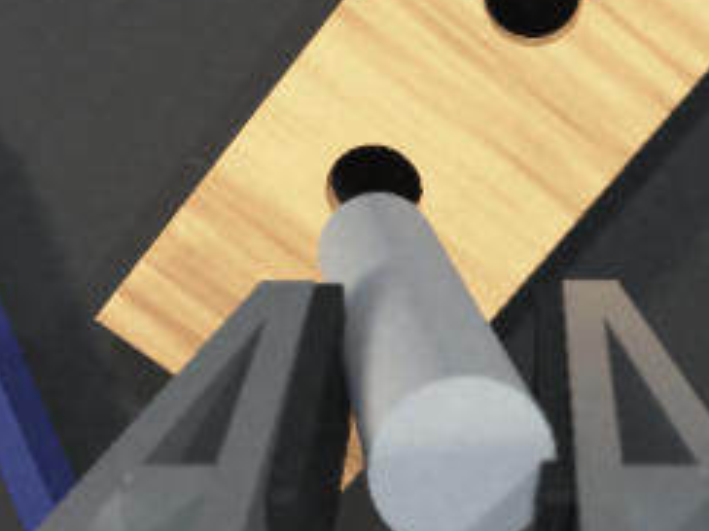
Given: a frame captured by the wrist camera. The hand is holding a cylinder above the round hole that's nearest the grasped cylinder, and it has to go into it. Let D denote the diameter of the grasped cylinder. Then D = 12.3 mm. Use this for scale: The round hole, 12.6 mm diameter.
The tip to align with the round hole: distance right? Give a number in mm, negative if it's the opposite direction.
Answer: -2.3
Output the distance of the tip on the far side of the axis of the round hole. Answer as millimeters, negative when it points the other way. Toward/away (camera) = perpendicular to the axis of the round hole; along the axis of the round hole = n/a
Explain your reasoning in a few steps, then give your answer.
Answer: Tip at (377, 251), round hole at (373, 191)
Gap along the axis ≈ 39.3 mm
Pushed straight in, it lands at (403, 153)
Its miss has a component of 44.6 px toward the camera
Scale that way ≈ 7.43 px/mm
Offset = 44.6 / 7.43 = 6.0 mm
Answer: -6.0
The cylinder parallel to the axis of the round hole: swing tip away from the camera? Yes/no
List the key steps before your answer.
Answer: Tip at (377, 251)
50 mm back along its center line: (443, 418)
If it were straight, that would be at (315, 476)
The difference has a component of 83.7 px toward the camera
At about 12.84 px/mm, that's 83.7 / 12.84 = 6.5 mm
Its rear end leans asin(6.5 / 50) = 7° that way, so its tip points away from the camera
Answer: No
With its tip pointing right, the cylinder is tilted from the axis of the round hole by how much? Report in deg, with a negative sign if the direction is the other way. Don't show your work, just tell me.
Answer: -9
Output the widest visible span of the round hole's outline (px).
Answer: 98 px
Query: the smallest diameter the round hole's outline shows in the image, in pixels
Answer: 92 px
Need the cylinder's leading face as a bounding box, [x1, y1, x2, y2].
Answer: [317, 192, 436, 308]
